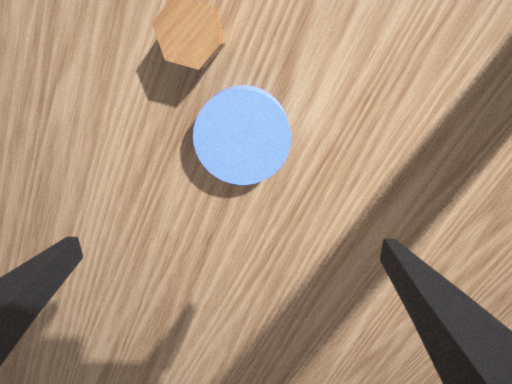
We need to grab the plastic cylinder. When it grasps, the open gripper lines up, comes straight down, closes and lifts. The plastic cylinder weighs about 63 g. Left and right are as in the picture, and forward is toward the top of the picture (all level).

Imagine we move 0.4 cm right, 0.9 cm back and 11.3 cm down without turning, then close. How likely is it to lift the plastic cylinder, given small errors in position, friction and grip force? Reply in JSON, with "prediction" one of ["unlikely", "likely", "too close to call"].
{"prediction": "unlikely"}

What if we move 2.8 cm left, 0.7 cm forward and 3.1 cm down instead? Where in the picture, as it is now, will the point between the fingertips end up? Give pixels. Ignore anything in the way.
(169, 191)

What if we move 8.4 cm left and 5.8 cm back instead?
(37, 360)

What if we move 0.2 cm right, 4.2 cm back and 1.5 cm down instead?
(240, 307)
